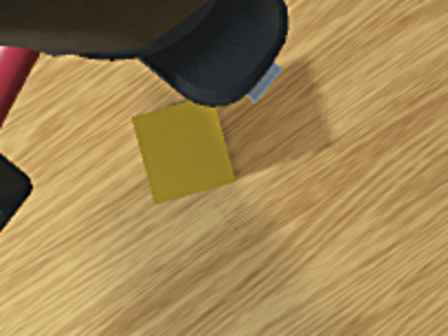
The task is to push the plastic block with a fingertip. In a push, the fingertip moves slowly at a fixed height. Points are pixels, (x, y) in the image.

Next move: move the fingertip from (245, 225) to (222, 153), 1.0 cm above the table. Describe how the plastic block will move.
It slides, and turns counterclockwise by about 45° (seen from above).
